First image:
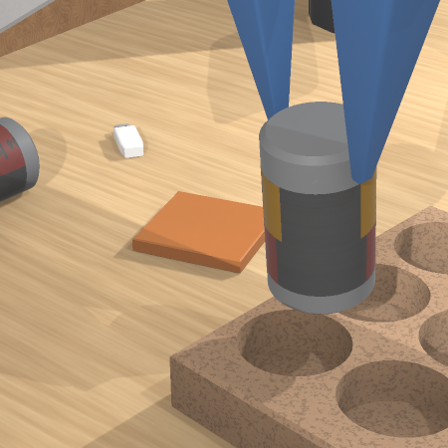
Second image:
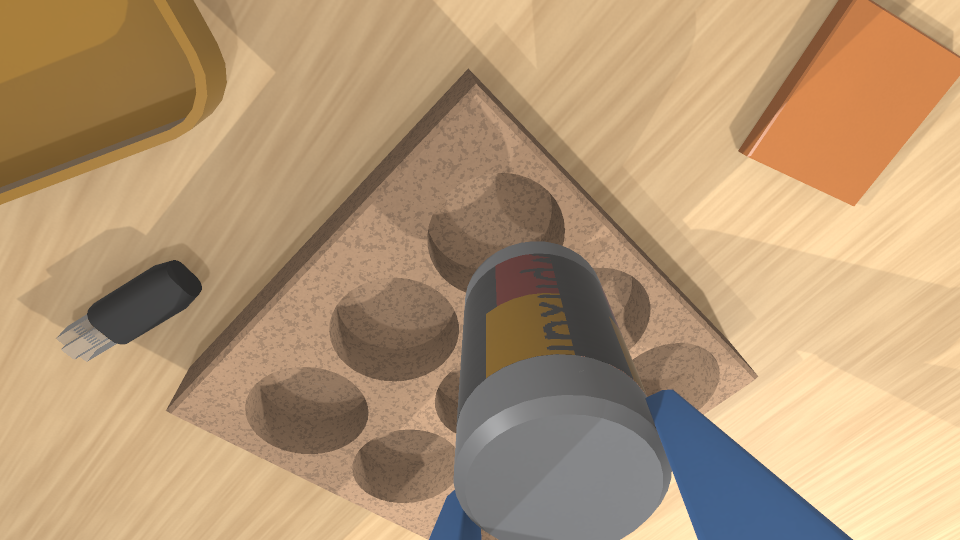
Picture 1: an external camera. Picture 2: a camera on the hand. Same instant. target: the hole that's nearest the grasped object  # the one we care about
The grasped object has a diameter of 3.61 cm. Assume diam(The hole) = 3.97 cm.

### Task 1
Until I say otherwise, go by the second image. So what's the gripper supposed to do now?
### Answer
Tilt the grasped object's back end 5° to the right and 5° further from the camera, pivoting on its leading end. Move the grasped object 0.42 cm to the left and 1.10 cm nearer to the camera. Then push it straight in.

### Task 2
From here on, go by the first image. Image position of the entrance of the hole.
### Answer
(294, 341)

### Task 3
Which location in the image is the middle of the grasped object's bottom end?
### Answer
(321, 283)

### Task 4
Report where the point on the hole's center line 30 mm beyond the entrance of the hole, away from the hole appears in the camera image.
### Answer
(296, 266)

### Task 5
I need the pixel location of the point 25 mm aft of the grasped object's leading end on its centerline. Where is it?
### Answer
(319, 224)

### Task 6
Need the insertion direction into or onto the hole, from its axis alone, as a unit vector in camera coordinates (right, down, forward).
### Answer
[0.04, 0.87, 0.50]

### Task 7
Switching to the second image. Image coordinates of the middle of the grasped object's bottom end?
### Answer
(532, 300)

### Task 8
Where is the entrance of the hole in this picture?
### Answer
(496, 238)

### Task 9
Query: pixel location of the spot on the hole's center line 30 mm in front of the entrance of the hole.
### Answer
(513, 295)

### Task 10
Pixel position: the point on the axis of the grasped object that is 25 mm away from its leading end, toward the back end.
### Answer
(541, 356)

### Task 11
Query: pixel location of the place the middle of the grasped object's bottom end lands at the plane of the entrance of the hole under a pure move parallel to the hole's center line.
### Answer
(520, 265)

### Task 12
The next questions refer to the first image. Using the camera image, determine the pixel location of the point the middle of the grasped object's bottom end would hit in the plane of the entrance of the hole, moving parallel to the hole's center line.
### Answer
(319, 329)
